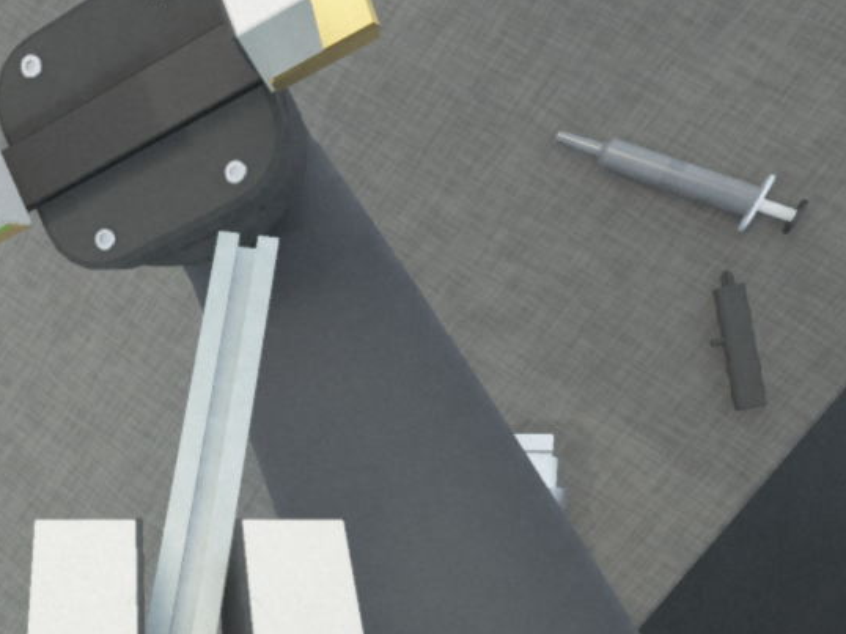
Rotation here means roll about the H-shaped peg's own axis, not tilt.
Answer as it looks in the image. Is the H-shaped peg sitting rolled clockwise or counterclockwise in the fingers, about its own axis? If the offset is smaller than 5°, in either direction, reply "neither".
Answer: neither
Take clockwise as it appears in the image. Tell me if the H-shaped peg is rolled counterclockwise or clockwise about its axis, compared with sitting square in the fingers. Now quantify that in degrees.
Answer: 3° counterclockwise
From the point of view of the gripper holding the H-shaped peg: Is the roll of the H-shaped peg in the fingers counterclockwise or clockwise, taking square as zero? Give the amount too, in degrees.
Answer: 3° counterclockwise
